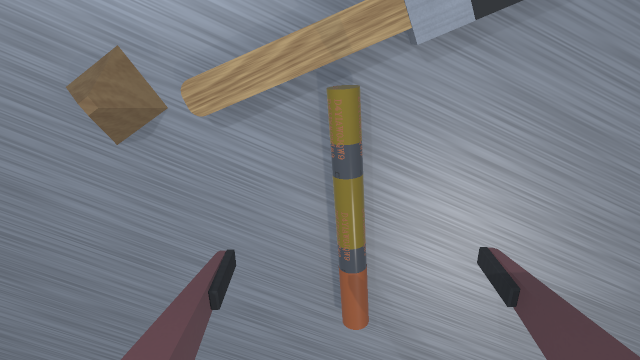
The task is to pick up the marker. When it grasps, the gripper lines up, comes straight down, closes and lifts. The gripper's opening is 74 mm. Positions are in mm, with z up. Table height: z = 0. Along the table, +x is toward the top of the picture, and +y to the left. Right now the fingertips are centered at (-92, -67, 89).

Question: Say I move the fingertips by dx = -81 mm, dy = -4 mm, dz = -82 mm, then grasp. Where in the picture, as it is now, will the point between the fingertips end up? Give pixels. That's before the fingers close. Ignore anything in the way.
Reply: (345, 294)

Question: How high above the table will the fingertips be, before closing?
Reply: 7 mm

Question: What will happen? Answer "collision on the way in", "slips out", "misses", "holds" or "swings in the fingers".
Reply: holds
